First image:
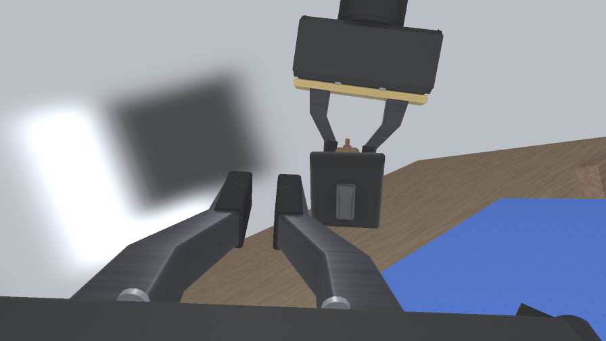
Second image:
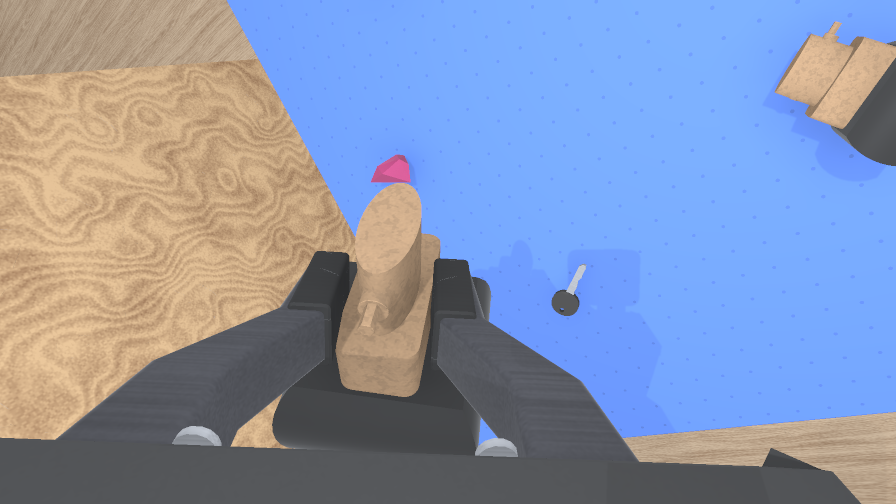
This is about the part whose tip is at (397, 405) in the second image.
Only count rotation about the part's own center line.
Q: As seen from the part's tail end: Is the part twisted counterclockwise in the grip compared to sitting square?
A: no
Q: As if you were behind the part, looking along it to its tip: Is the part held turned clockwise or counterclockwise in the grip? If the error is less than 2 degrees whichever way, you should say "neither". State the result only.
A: clockwise
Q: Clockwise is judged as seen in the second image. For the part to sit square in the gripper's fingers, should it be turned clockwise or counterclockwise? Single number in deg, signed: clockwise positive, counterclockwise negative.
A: -7
